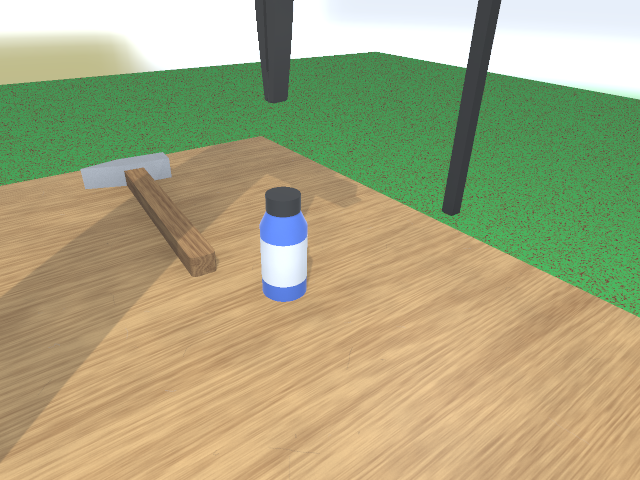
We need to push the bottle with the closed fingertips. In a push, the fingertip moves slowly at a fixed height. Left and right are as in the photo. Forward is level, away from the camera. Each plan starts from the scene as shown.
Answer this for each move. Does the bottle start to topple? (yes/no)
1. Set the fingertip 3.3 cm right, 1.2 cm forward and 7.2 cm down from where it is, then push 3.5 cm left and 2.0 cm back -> yes
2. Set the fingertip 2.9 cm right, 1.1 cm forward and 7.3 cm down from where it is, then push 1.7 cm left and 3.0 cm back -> yes
